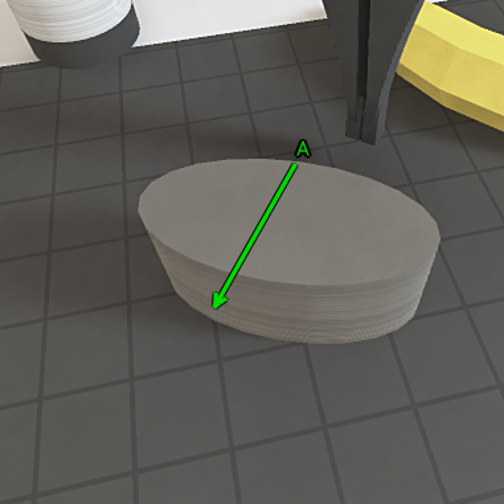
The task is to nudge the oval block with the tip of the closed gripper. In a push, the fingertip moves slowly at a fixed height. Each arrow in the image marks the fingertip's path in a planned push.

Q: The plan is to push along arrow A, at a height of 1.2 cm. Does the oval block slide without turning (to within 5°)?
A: No
